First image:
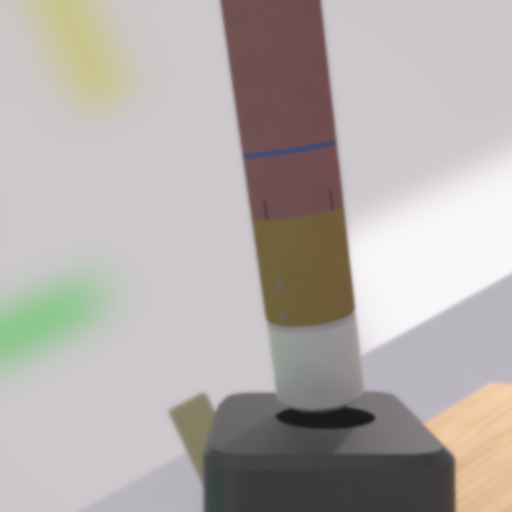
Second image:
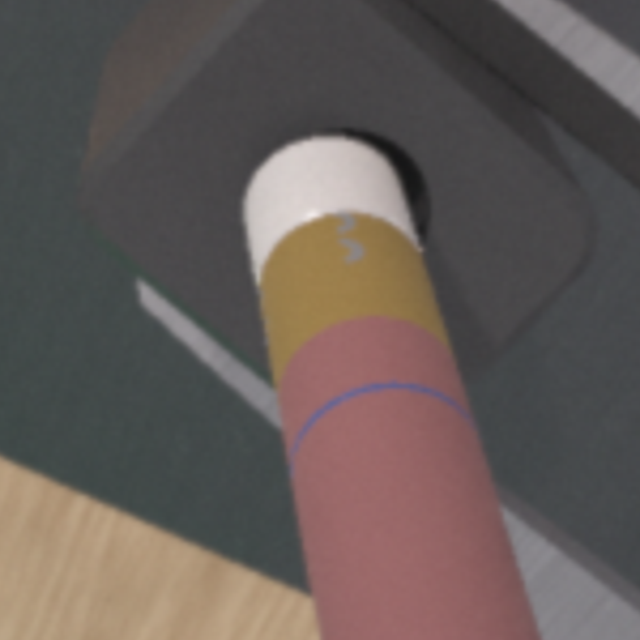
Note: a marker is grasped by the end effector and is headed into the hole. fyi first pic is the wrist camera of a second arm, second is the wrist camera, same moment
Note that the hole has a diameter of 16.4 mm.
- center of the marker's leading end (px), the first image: (320, 395)
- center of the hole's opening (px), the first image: (324, 416)
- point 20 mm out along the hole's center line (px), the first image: (322, 294)
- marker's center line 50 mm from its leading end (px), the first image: (282, 92)
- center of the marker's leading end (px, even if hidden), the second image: (322, 202)
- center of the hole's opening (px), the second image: (346, 210)
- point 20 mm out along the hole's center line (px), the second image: (360, 278)
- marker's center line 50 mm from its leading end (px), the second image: (403, 534)
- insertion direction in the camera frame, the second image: [0.02, -0.26, 0.97]
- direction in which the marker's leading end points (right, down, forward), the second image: [-0.06, -0.46, 0.89]
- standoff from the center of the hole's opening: 2.8 mm
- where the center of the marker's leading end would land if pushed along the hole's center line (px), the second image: (320, 193)
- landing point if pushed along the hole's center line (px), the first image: (321, 412)

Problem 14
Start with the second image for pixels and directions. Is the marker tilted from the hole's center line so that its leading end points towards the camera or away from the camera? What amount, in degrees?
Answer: towards, 13 deg

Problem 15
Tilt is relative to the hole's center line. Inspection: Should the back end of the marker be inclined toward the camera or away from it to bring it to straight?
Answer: The back end should be inclined 13° toward the camera.

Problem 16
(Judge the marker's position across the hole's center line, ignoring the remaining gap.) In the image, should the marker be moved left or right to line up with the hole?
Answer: Right

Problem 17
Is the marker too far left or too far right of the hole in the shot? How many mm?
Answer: Left, 2.1 mm

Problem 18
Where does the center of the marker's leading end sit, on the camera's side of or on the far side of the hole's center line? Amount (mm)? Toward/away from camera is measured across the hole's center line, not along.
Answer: camera's side, 2.1 mm

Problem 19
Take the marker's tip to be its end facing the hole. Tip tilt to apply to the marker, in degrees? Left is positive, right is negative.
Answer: -2°

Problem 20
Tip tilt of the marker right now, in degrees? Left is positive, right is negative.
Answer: +2°

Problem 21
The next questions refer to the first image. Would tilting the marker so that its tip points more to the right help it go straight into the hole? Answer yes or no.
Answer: no

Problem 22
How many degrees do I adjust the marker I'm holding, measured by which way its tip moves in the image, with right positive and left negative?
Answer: -6°
